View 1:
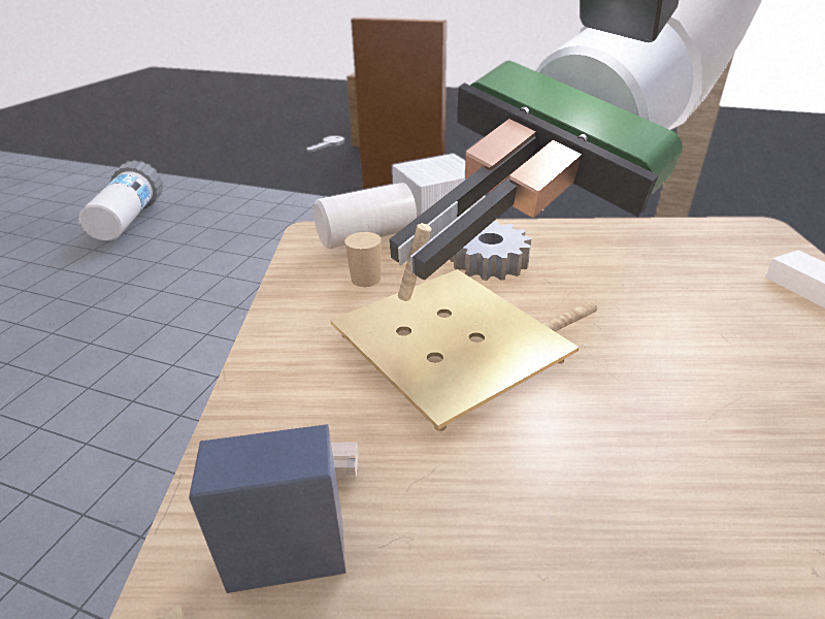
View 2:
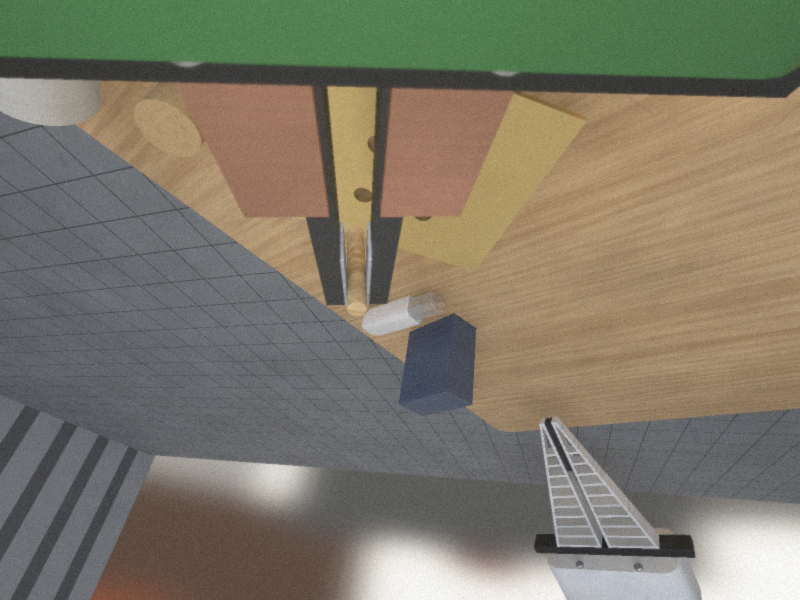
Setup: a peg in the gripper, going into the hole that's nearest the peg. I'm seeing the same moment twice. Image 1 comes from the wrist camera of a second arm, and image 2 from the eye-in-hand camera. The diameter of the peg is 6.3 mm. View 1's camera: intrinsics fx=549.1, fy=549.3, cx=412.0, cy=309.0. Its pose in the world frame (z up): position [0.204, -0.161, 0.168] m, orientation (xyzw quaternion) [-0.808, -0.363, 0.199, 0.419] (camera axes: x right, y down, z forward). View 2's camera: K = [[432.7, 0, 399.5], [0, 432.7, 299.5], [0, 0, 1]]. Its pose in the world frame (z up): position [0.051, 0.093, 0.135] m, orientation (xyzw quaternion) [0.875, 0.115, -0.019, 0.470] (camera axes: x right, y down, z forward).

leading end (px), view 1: (404, 297)
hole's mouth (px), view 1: (403, 331)
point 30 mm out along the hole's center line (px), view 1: (402, 277)
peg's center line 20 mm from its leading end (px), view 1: (414, 261)
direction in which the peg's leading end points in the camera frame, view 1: [-0.24, 0.78, 0.59]
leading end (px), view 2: (355, 232)
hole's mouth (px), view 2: (363, 195)
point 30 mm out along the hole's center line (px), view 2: (347, 253)
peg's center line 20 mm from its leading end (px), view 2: (356, 270)
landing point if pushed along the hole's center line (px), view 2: (365, 195)
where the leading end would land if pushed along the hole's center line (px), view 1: (405, 331)
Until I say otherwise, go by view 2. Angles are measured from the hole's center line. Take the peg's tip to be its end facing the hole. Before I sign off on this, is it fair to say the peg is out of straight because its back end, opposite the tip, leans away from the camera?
No
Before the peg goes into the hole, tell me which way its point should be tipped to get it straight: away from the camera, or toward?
Toward
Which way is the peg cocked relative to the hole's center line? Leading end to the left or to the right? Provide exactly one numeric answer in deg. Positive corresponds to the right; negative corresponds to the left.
-10
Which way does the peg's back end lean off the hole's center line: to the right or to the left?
right
